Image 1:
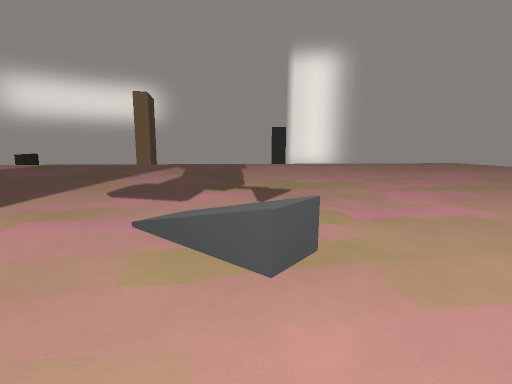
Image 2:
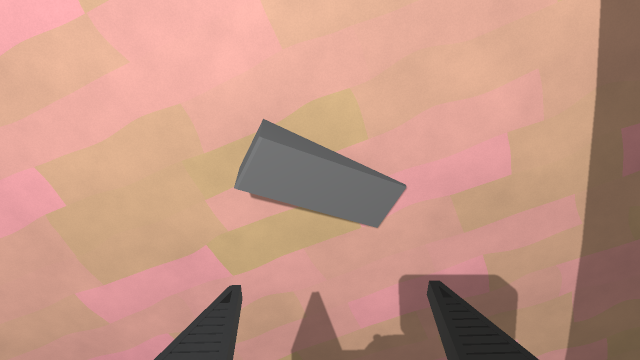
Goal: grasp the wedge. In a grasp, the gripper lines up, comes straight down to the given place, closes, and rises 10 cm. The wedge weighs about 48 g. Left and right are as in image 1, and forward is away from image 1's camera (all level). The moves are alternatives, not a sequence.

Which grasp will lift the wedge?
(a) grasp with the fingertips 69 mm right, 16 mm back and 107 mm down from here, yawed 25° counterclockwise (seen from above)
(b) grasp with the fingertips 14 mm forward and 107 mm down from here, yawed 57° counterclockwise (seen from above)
(b)

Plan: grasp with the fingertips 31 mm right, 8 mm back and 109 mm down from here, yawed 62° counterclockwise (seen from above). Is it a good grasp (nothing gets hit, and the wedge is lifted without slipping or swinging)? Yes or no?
Yes

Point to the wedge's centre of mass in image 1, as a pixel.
(232, 225)

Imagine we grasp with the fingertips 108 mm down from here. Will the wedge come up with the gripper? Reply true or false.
false

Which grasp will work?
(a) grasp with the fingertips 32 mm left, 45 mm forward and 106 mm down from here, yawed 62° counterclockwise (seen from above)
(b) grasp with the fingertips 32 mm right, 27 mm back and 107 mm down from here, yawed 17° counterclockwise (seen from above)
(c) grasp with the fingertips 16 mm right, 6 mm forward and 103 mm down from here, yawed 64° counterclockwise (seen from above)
(c)

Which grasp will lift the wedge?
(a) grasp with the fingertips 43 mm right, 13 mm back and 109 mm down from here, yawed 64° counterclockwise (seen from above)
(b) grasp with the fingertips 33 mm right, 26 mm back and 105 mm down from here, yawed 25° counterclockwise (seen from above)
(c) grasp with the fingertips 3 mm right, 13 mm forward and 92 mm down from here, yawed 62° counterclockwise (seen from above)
(a)
